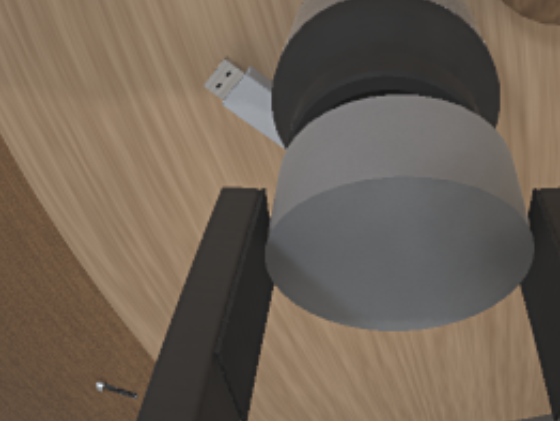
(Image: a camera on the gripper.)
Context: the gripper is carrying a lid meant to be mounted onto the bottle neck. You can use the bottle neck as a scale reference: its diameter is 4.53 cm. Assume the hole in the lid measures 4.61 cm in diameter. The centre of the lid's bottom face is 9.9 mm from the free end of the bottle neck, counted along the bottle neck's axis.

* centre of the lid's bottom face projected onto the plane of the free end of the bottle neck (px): (396,160)
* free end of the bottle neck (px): (387,162)
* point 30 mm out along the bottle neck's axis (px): (389,260)
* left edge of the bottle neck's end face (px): (291,164)
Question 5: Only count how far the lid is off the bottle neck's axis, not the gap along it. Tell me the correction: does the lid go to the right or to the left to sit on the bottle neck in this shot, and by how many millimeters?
To the left, 2.0 millimeters
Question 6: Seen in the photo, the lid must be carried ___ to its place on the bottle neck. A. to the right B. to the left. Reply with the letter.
B
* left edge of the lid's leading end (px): (281,190)
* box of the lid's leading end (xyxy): [279, 94, 514, 256]
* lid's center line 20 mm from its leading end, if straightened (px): (400,258)
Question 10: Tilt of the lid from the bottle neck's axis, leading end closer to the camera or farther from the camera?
closer
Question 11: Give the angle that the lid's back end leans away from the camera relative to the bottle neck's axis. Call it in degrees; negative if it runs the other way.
7
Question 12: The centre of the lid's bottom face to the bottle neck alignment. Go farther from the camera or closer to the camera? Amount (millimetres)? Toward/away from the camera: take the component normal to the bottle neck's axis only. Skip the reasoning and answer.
farther, 0.5 mm
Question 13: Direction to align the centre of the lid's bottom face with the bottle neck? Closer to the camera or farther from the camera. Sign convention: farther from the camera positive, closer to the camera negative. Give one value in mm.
0.5
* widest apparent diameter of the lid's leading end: 235 px
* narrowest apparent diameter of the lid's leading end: 162 px
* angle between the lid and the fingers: 10°
